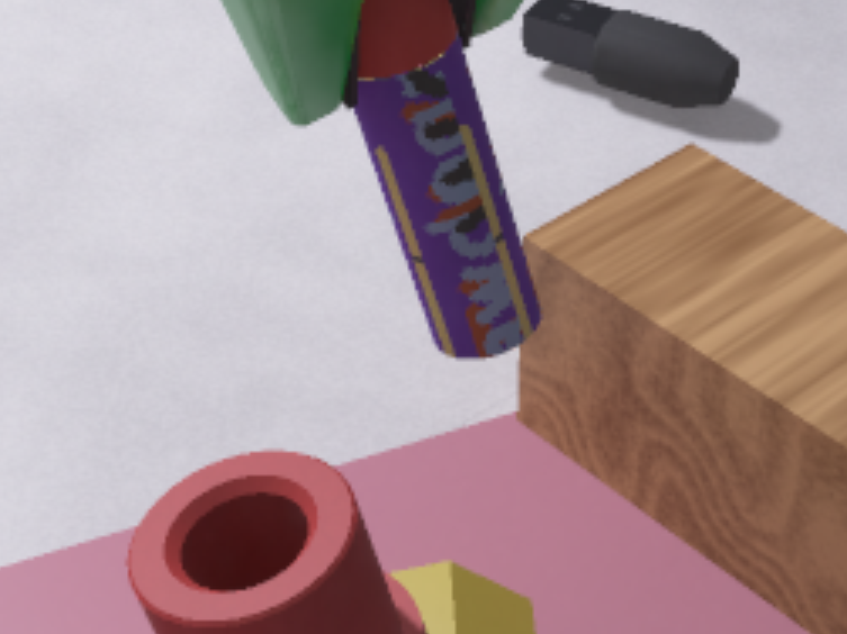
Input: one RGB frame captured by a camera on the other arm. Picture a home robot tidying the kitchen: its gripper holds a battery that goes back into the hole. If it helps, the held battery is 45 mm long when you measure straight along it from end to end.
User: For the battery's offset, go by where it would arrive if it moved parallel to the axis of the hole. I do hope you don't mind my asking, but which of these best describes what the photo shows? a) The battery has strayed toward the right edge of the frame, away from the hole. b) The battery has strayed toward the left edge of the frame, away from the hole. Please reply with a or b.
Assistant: a
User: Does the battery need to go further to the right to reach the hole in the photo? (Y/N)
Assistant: N
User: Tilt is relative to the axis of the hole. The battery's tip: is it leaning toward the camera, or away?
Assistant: toward
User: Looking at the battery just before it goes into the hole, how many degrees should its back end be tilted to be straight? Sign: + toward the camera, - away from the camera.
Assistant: +5°
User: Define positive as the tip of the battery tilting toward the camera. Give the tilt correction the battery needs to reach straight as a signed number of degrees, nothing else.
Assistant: -5
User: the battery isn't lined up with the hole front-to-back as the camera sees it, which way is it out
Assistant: back, away from the camera
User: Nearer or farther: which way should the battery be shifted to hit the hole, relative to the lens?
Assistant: Nearer
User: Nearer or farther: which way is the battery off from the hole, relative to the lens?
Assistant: Farther
